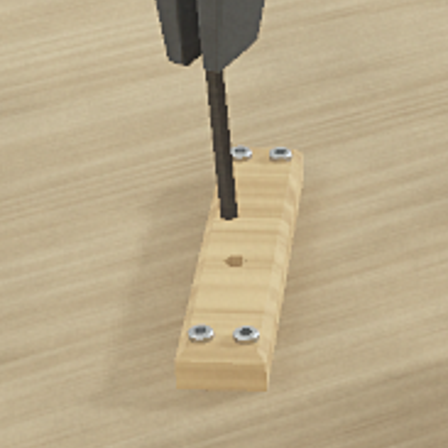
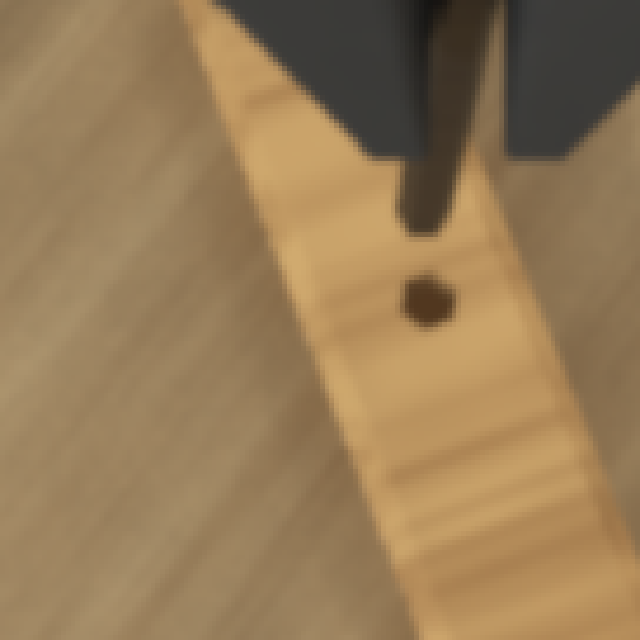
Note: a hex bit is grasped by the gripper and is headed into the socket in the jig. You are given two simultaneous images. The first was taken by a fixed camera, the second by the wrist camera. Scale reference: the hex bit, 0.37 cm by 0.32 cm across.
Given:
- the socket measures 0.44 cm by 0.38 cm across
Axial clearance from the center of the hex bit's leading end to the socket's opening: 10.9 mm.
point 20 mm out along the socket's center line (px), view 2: (433, 212)
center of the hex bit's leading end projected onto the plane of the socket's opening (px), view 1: (231, 268)
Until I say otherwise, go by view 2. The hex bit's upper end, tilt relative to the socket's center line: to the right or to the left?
right
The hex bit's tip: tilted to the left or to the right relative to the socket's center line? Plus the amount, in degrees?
3° left
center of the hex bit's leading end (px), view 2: (422, 214)
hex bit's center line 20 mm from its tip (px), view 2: (445, 96)
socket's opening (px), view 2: (428, 300)
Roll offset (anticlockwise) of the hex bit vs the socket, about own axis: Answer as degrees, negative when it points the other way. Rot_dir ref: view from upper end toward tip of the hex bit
-21
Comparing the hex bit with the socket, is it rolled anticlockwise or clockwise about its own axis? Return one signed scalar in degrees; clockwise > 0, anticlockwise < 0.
21
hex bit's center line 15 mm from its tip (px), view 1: (221, 142)
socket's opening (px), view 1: (235, 261)
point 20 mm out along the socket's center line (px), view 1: (231, 164)
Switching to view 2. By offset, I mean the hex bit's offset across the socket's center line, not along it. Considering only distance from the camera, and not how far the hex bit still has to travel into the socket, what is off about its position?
It is too far from the camera
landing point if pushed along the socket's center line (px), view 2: (421, 262)
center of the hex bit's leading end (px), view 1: (229, 216)
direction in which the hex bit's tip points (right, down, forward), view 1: [0.07, 0.84, 0.55]
